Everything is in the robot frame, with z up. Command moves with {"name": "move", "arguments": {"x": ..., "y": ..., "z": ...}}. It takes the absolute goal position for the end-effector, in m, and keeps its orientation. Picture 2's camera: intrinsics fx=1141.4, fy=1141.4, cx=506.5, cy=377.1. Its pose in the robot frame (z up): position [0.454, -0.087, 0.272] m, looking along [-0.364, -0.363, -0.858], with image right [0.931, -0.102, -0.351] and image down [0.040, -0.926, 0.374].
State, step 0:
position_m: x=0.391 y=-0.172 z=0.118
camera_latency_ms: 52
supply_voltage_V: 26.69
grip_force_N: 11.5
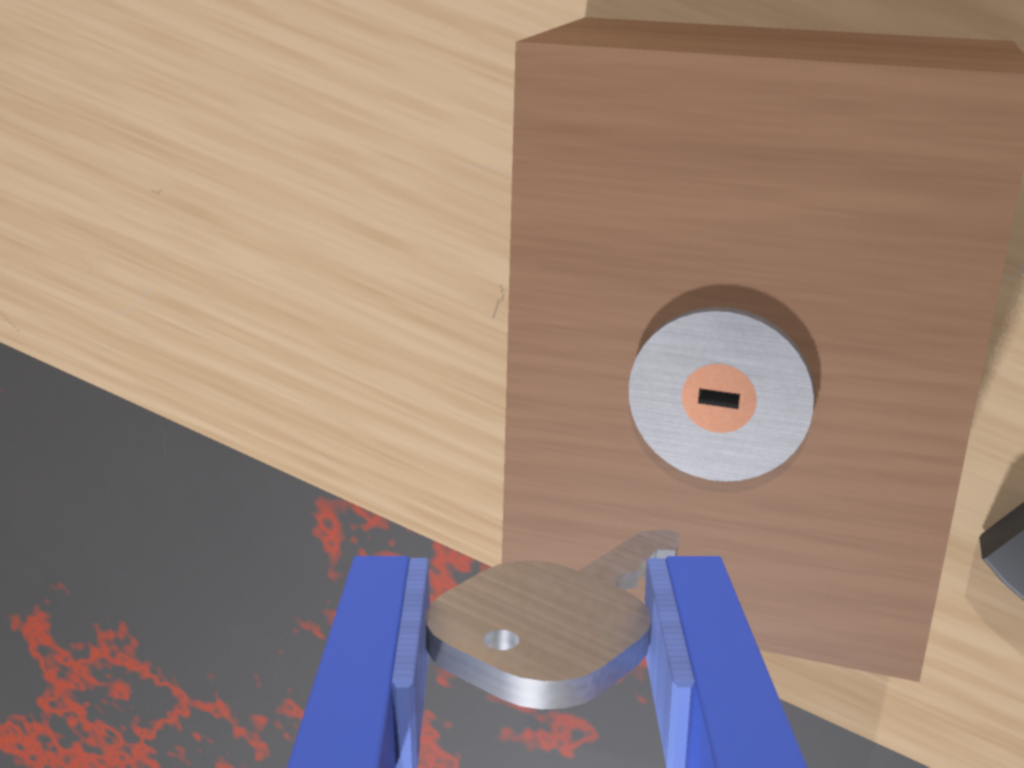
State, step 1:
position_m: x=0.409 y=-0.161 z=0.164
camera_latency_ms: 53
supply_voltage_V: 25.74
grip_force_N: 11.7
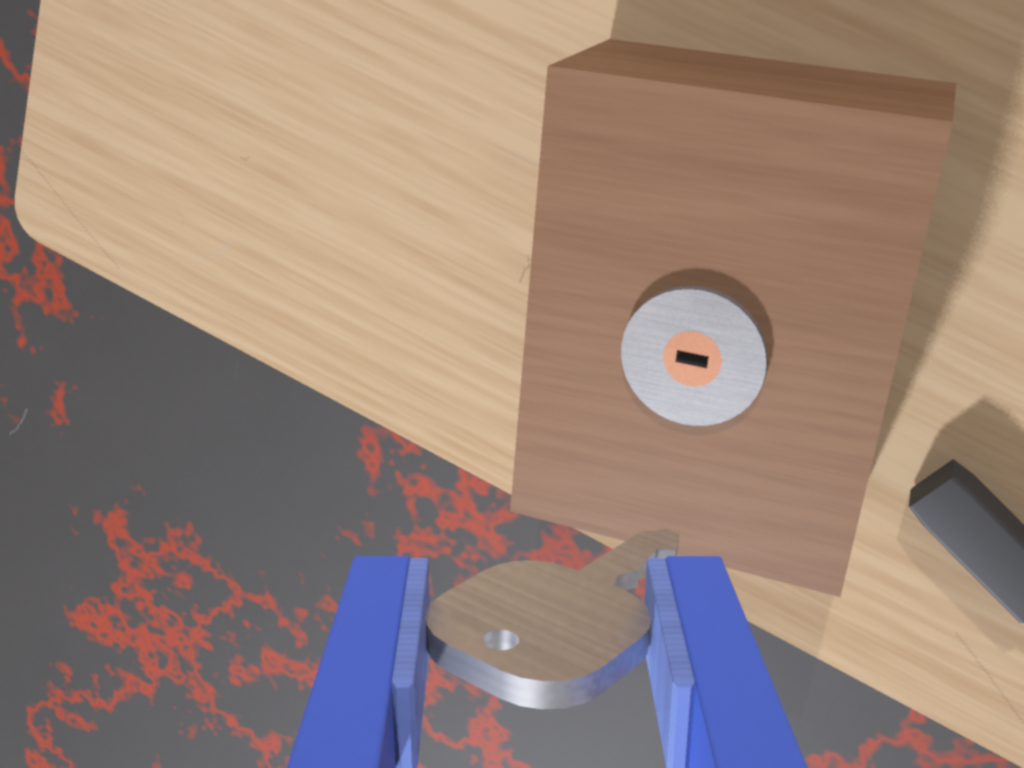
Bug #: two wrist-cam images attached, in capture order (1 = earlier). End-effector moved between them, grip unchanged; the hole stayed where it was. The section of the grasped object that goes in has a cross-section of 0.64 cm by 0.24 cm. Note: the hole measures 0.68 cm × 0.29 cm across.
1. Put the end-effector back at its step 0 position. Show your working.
Now at x=0.409 y=-0.161 z=0.164
Move by x=-0.018 y=-0.011 z=-0.046
x: 0.409 - 0.018 = 0.391
y: -0.161 - 0.011 = -0.172
z: 0.164 - 0.046 = 0.118
Answer: {"name": "move", "arguments": {"x": 0.391, "y": -0.172, "z": 0.118}}
